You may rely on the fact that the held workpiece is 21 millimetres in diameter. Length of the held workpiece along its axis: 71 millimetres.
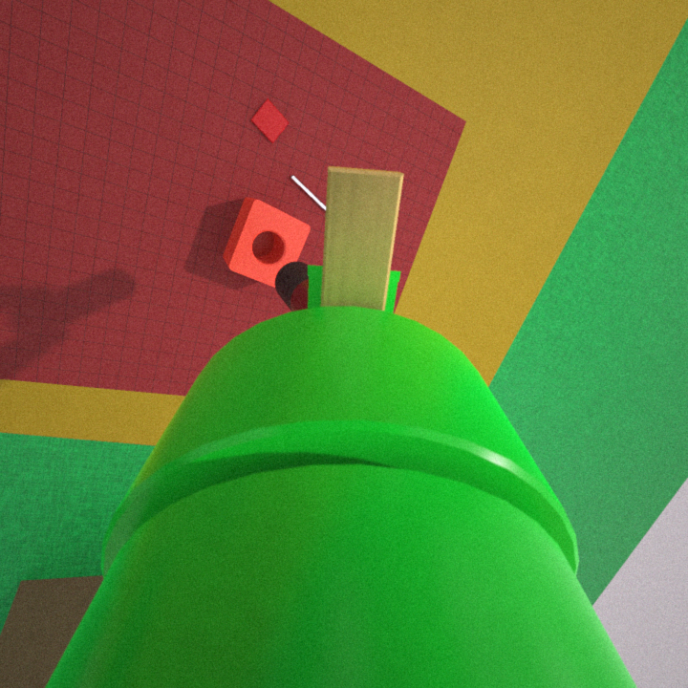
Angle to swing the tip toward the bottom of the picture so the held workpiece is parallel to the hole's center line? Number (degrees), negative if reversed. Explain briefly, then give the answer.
Tip at (295, 281)
10 mm back along its center line: (301, 288)
If it were straight, that would be at (301, 286)
The difference has a component of 1.8 px toward the bottom of the picture
At about 2.05 px/mm, that's 1.8 / 2.05 = 0.9 mm
Its tail end leans asin(0.9 / 10) = 5° that way, so its tip points toward the top of the picture
Final answer: +5
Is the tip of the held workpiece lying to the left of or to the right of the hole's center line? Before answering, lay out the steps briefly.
Tip at (295, 281), hole at (268, 248)
Gap along the axis ≈ 87.1 mm
Pushed straight in, it lands at (261, 252)
Its miss has a component of 8.0 px to the left
Scale that way ≈ 1.43 px/mm
Offset = 8.0 / 1.43 = 5.6 mm
Final answer: left
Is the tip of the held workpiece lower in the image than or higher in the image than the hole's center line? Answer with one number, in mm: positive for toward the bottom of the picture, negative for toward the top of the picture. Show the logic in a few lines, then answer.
Tip at (295, 281), hole at (268, 248)
Gap along the axis ≈ 87.1 mm
Pushed straight in, it lands at (261, 252)
Its miss has a component of 3.2 px toward the bottom of the picture
Scale that way ≈ 1.47 px/mm
Offset = 3.2 / 1.47 = 2.2 mm
Final answer: +2.2
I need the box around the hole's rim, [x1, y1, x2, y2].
[252, 231, 284, 264]
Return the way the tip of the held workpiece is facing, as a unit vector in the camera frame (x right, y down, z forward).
[-0.40, -0.46, 0.79]
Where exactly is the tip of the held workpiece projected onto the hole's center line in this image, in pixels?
(305, 276)
